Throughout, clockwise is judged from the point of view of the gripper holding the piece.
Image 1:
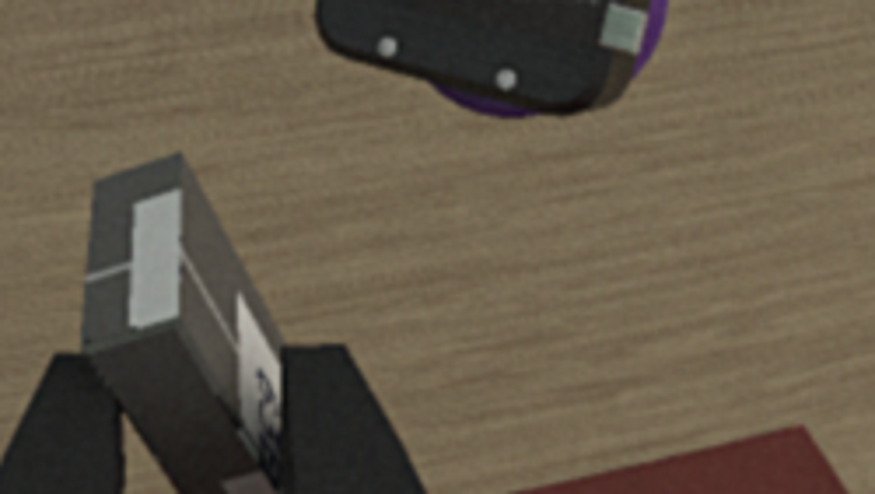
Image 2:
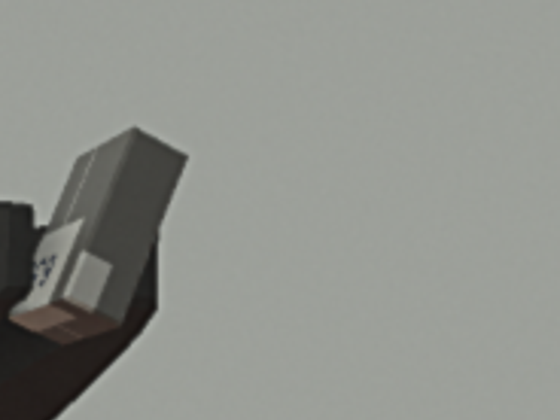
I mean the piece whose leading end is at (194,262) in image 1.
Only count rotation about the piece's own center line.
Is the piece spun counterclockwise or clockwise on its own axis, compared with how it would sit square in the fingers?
Counterclockwise

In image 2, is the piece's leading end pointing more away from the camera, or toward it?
Toward

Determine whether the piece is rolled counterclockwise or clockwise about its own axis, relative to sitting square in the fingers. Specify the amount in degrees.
Counterclockwise, 22 degrees
